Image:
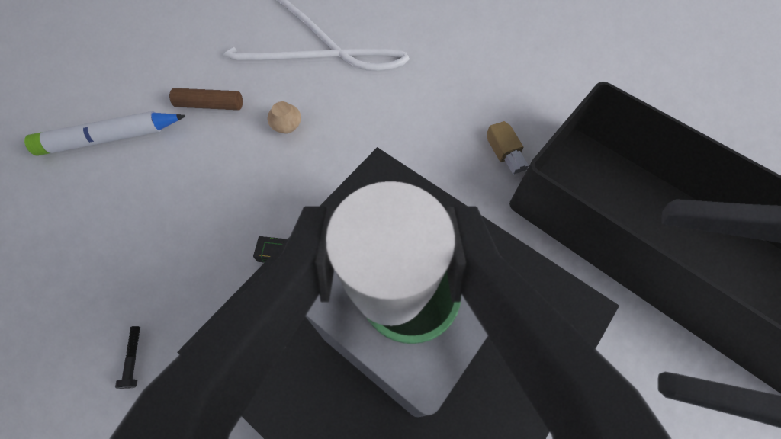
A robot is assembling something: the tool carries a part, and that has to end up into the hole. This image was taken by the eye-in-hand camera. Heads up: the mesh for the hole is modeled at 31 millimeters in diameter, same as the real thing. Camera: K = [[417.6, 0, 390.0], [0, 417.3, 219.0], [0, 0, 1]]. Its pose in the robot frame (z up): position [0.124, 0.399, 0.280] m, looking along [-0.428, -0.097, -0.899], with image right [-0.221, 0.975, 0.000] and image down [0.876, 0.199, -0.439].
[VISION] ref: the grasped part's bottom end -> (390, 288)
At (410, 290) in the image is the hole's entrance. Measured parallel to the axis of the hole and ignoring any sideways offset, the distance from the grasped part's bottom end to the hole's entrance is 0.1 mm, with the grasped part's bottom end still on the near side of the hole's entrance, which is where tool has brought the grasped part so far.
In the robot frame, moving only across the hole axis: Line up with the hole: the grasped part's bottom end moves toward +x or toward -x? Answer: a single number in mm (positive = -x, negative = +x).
1
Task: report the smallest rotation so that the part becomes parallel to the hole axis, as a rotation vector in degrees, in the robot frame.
[0, 0, 0]
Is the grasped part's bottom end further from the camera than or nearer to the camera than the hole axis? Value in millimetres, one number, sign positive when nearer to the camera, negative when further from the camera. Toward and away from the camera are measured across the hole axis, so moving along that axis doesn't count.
0
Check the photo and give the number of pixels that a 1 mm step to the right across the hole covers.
2.9
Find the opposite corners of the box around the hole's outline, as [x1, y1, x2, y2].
[366, 249, 455, 335]
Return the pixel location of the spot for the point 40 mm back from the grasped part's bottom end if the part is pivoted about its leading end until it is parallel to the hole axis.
(390, 244)
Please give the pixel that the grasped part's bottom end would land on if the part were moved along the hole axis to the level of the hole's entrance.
(390, 288)
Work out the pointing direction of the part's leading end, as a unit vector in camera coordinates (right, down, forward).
[0.00, 0.44, 0.90]
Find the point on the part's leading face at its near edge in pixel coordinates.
(387, 325)
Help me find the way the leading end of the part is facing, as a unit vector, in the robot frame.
[0.00, 0.00, -1.00]
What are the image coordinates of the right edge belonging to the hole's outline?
(455, 294)
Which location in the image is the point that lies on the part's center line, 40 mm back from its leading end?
(390, 244)
